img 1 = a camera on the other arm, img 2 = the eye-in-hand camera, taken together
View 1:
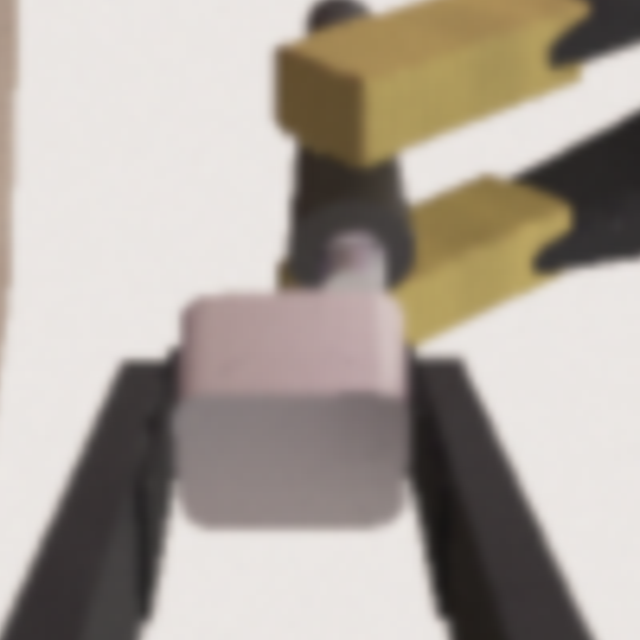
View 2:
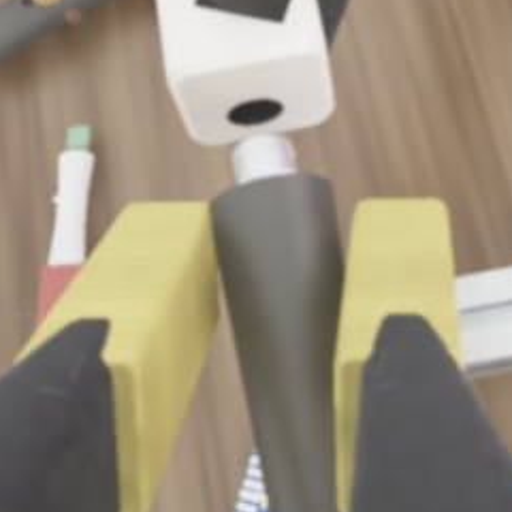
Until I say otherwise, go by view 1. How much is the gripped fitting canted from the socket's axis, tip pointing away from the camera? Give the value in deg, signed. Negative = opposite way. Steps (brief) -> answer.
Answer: Tip at (353, 294)
50 mm back along its center line: (340, 50)
If it were straight, that would be at (340, 50)
The difference has a component of 0.0 px away from the camera
At about 6.35 px/mm, that's 0.0 / 6.35 = 0.0 mm
Its tail end leans asin(0.0 / 50) = 0° that way
So: 0
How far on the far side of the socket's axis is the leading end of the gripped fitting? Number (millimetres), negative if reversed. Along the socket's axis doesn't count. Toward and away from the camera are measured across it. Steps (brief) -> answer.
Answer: View 1: tip at (353, 294), socket at (262, 361)
View 2: tip at (261, 148), socket at (255, 112)
Let g be the gap along the axis, d the offset away from view 1's camera, and s the offset to the right in view 1
s ≈ 10.2 mm
In view 1 it looks 7.6 mm out along the axis: 0.69 g - 0.73 d + 0.03 s = 7.6
In view 2 it looks 0.0 mm across the axis (right is positive): -1.0 d - 0.03 s = 0.0
Solving: g = 10.2 mm, d = -0.3 mm
So: -0.3
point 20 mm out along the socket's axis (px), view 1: (263, 244)
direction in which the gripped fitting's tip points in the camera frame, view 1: [0.02, 0.70, -0.72]
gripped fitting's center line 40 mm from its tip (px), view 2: (320, 488)
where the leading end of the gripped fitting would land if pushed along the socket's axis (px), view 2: (249, 77)
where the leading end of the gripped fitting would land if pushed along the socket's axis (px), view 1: (356, 356)
